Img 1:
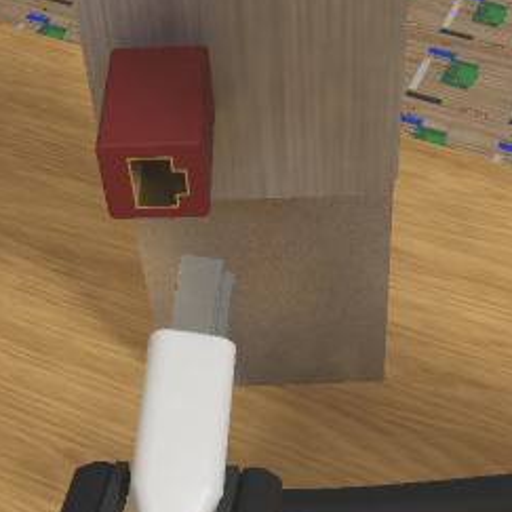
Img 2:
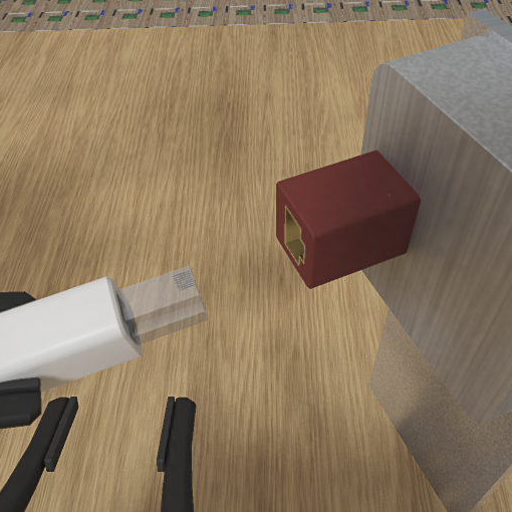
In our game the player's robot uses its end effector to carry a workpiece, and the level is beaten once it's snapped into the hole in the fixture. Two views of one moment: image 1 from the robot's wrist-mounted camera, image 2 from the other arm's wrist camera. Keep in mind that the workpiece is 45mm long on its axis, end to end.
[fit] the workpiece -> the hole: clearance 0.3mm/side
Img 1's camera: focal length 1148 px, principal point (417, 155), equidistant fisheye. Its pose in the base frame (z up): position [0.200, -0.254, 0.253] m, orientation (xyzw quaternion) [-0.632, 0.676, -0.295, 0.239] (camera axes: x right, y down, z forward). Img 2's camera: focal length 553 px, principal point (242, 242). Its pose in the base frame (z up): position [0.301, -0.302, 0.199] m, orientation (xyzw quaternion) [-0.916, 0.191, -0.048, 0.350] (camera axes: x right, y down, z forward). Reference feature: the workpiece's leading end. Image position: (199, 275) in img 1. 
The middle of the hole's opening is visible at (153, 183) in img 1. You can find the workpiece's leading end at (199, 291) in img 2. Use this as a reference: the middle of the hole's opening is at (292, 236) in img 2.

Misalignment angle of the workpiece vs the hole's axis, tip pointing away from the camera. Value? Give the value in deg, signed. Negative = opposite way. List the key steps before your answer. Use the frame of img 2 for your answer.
If it were straight, the workpiece would be seen about 83° from end-on
It's seen about 91° from end-on
Its back end leans 91 - 83 = 8° farther from the camera, so its tip points closer to the camera
=> -8
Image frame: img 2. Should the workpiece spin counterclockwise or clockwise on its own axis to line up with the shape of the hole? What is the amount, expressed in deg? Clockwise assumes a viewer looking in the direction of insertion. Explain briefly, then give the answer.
Across its tip, its midline runs from (193, 272) to (205, 310)
Matched to the hole, that would run from (193, 274) to (205, 308)
So it's rolled about 12° clockwise
=> 12° counterclockwise
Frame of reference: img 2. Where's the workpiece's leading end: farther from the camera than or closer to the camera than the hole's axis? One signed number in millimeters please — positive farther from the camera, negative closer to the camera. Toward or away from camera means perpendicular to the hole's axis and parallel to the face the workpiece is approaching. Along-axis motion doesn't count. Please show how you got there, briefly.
Img 2: tip at (199, 291), hole at (292, 236)
Img 1: tip at (199, 275), hole at (153, 183)
Let g be the gap along the axis, d the offset away from img 2's camera, and s the offset downward in img 2
s ≈ 4.4 mm
In img 2 it looks 21.1 mm out along the axis: 0.95 g + 0.31 d - 0.01 s = 21.1
In img 1 it looks 8.6 mm across the axis (right is positive): -0.46 d + 0.89 s = 8.6
Solving: g = 25.6 mm, d = -10.2 mm
=> -10.2
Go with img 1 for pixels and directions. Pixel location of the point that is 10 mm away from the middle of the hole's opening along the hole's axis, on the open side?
(149, 225)
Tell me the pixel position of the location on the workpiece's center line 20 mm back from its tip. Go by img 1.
(185, 387)
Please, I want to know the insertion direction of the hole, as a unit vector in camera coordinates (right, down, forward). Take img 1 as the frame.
[-0.09, -0.71, 0.70]
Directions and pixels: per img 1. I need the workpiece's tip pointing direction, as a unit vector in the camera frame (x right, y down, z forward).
[0.00, -0.78, 0.62]
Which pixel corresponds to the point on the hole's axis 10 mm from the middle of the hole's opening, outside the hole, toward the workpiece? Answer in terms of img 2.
(252, 250)
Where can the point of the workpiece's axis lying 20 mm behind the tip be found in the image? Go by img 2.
(103, 325)
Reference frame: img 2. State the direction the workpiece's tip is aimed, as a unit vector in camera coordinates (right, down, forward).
[0.94, -0.33, 0.09]
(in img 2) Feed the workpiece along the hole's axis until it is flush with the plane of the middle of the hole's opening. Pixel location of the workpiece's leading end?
(313, 250)
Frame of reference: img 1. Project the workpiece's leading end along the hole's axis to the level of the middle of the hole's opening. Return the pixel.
(205, 160)
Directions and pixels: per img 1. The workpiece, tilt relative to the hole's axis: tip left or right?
right
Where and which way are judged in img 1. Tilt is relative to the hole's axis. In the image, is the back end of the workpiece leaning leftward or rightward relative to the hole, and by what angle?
Leftward, 4°
